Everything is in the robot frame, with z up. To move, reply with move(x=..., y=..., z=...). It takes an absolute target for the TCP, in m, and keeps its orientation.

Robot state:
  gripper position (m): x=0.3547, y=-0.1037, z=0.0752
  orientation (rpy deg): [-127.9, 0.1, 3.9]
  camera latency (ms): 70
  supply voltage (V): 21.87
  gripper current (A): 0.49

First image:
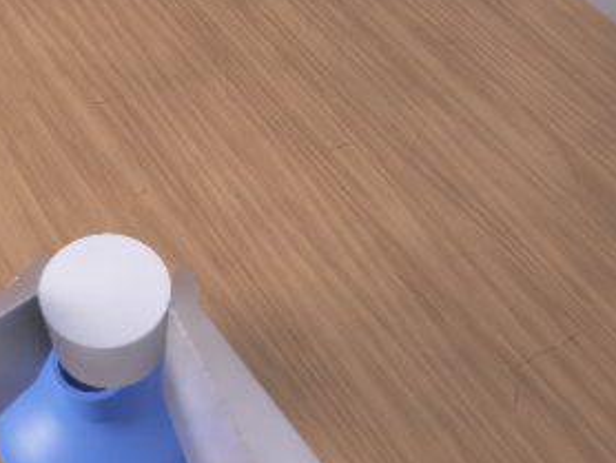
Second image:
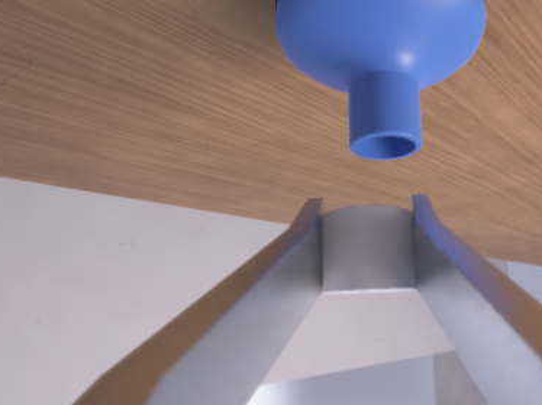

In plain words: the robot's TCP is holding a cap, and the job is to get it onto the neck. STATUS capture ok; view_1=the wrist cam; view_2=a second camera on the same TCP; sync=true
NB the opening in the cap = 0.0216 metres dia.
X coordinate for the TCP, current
0.3547

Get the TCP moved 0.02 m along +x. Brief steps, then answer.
Now at x=0.3547, y=-0.1037, z=0.0752
Move by x=0.0200, y=0.0000, z=0.0000
x: 0.3547 + 0.0200 = 0.3747
y: -0.1037 + 0.0000 = -0.1037
z: 0.0752 + 0.0000 = 0.0752
=> move(x=0.3747, y=-0.1037, z=0.0752)
